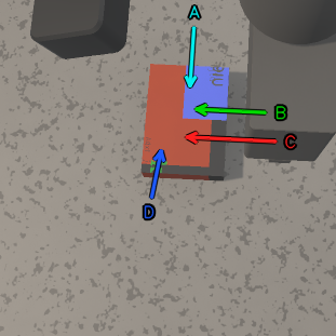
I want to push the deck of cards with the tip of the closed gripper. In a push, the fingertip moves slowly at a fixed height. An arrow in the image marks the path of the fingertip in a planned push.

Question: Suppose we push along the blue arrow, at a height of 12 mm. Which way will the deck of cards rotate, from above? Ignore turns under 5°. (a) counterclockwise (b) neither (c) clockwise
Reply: c

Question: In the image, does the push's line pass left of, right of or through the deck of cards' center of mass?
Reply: Left of it

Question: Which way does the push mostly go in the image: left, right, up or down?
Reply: up

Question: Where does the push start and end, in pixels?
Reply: From (151, 197) to (161, 151)
